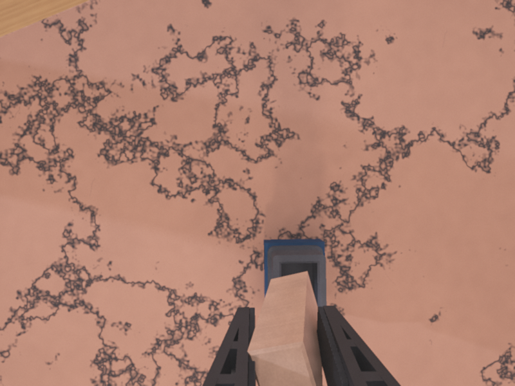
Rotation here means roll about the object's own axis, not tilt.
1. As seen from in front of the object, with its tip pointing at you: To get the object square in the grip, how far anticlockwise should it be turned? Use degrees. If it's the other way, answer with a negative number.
16

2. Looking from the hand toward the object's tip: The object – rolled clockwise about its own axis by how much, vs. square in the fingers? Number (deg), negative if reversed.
-16

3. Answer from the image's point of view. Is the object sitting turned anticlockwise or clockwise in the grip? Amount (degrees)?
16° anticlockwise

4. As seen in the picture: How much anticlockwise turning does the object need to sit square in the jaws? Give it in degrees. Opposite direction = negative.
-16
